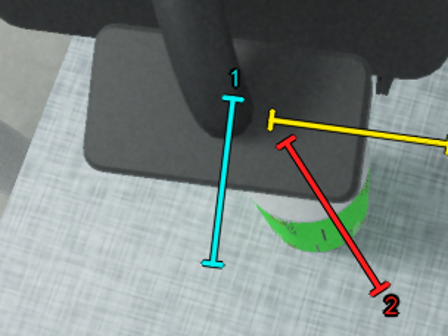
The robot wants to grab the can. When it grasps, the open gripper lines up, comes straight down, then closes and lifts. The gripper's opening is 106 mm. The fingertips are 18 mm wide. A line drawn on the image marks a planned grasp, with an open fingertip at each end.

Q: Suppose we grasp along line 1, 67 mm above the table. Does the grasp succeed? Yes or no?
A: No
